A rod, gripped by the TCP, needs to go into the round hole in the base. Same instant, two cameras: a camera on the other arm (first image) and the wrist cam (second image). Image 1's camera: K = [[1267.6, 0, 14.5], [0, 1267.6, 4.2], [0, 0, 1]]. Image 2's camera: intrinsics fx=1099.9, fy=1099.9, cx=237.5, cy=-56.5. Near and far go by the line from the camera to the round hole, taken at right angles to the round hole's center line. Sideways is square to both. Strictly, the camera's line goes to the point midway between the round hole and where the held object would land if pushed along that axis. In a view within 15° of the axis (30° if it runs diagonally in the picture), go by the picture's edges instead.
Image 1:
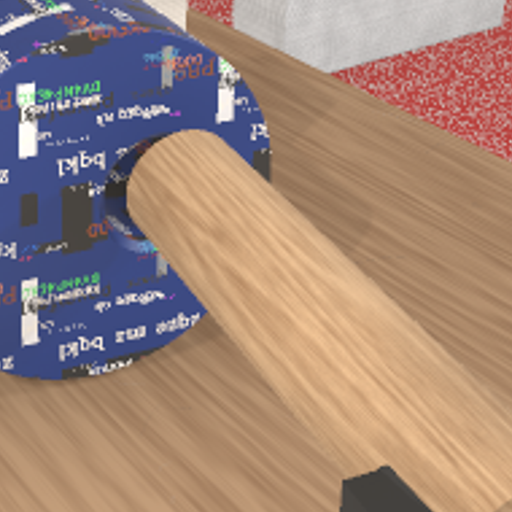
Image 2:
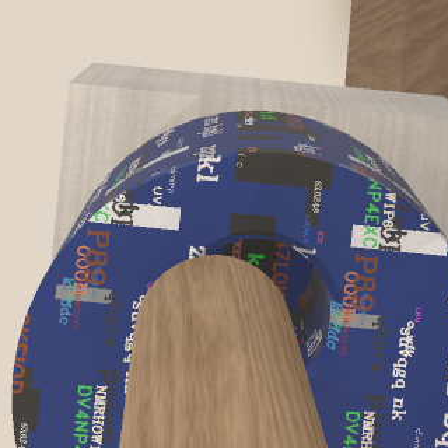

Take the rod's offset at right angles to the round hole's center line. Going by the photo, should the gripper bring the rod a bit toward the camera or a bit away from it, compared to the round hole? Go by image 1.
A bit away from the camera, 6.1 mm.

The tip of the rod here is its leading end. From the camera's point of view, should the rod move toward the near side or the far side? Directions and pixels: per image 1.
Toward the far side.

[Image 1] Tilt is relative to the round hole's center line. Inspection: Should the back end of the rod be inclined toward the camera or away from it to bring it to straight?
The back end should be inclined 2° toward the camera.

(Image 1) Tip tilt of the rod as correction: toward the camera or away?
As correction, the tip should be tilted 2° away from the camera.

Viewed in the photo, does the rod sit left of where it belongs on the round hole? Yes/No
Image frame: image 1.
No

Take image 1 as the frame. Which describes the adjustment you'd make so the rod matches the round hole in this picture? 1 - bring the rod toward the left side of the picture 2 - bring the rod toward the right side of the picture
1

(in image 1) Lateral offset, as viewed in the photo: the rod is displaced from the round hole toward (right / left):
Right
